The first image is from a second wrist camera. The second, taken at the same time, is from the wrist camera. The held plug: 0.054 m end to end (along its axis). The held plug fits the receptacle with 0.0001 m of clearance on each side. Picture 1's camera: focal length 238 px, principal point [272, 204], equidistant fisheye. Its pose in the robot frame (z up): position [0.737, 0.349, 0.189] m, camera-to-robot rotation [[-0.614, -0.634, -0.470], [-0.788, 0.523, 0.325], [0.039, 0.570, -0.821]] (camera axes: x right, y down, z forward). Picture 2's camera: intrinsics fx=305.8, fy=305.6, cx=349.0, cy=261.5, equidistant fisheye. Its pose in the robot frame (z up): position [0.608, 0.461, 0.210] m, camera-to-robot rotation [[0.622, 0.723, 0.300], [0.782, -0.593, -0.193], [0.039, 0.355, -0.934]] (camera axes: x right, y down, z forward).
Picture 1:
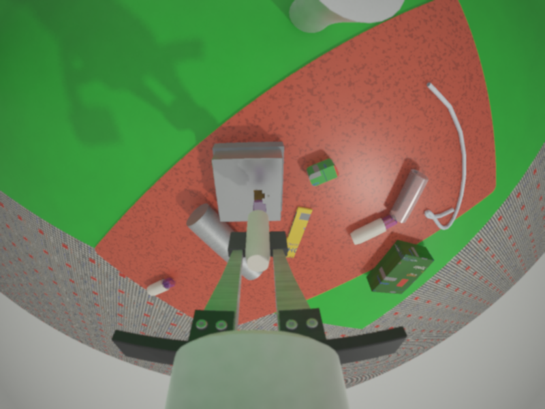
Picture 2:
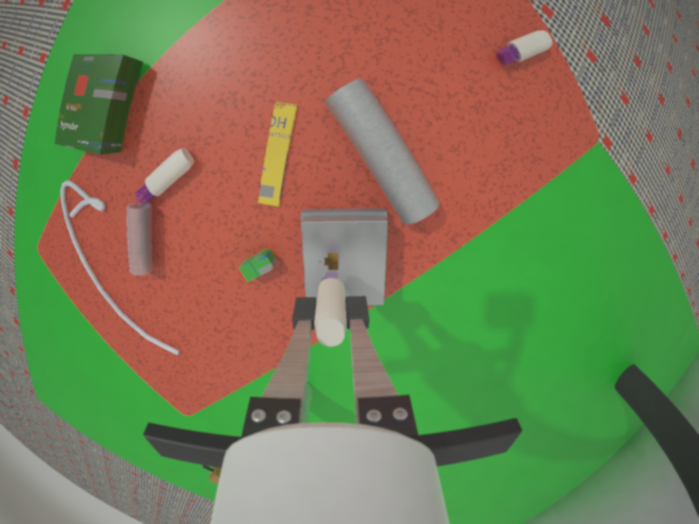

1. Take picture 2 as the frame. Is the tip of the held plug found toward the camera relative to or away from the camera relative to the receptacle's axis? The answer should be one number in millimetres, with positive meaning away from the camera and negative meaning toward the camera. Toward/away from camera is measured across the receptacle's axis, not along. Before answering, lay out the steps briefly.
Picture 2: tip at [331, 280], receptacle at [333, 261]
Picture 1: tip at [258, 206], receptacle at [258, 196]
Let g be the gap along the axis, d the offset away from picture 2's camera, and s the offset to the right in picture 2
s ≈ -0.4 mm
In picture 2 it looks 11.0 mm out along the axis: 0.35 g + 0.94 d = 11.0
In picture 1 it looks 7.6 mm out along the axis: 0.54 g - 0.84 d - 0.01 s = 7.6
Solving: g = 20.4 mm, d = 4.1 mm
=> +4.1
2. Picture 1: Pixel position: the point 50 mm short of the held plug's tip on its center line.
[257, 258]
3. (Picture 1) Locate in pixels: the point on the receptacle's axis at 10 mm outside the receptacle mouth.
[257, 203]
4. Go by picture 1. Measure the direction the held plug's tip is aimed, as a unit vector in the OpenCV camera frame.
[-0.04, -0.57, 0.82]
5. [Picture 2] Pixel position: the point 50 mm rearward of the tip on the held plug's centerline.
[330, 328]
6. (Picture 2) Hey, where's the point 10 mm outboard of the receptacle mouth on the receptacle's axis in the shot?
[333, 267]
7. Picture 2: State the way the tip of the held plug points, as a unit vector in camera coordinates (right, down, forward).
[-0.04, -0.35, 0.93]
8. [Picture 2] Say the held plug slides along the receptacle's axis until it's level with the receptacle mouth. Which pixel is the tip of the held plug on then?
[332, 267]
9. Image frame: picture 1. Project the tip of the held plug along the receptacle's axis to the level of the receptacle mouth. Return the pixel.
[258, 191]
